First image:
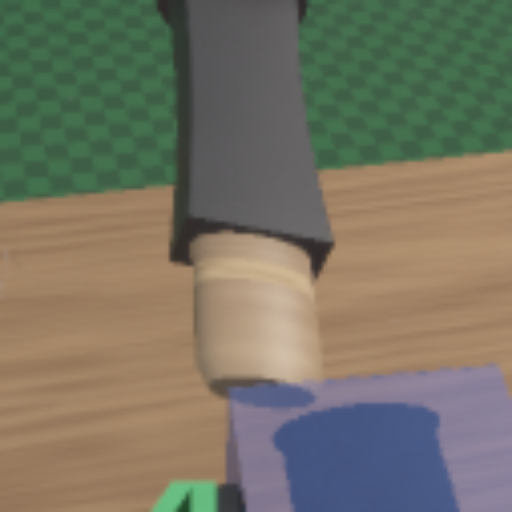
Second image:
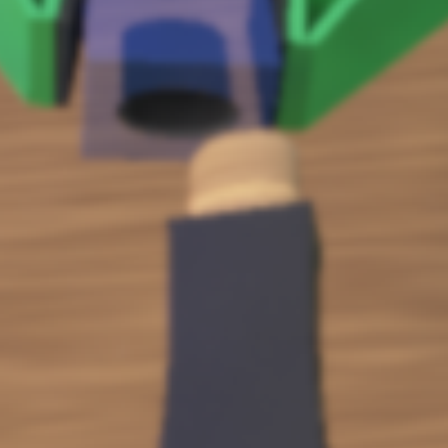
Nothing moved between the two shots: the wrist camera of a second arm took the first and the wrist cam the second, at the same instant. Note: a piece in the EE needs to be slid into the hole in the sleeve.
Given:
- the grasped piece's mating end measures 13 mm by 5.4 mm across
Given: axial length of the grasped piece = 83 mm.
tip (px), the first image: (262, 392)

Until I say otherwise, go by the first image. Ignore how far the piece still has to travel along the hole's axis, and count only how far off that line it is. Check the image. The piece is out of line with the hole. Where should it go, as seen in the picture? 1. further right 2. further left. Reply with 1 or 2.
1

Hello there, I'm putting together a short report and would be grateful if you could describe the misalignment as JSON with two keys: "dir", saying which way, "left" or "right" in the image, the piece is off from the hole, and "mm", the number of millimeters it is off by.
{"dir": "left", "mm": 7.9}
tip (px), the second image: (243, 146)
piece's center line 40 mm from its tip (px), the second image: (245, 388)

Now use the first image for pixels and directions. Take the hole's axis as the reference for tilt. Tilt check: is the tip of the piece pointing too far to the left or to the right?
left
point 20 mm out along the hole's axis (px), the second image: (184, 220)
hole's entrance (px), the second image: (178, 113)

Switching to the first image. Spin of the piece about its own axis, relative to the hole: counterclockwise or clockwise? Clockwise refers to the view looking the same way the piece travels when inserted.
counterclockwise

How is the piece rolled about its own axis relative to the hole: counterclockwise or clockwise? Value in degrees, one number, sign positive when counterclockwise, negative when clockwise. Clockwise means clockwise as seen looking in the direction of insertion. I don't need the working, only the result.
16.1
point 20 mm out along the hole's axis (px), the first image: (316, 263)
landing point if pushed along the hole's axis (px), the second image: (240, 119)
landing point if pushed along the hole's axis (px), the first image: (271, 443)
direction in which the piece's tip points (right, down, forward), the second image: [0.12, -0.53, 0.84]

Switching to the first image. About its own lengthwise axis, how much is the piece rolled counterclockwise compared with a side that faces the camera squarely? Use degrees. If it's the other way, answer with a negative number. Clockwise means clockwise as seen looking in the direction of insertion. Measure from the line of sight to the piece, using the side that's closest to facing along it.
21.1
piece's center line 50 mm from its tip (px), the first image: (235, 48)
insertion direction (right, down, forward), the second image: [0.04, -0.56, 0.83]
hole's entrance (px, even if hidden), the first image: (356, 431)
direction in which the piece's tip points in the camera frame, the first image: [0.03, 0.58, -0.82]

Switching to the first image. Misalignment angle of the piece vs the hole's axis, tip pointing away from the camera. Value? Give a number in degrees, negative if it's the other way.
1.4

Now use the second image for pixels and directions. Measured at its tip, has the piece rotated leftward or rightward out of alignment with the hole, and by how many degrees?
Rightward, 4.1°

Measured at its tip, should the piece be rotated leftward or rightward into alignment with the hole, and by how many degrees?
Leftward, 4.1°

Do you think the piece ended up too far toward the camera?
No

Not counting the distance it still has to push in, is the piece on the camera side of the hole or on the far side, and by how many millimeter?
On the far side, 1.8 mm.
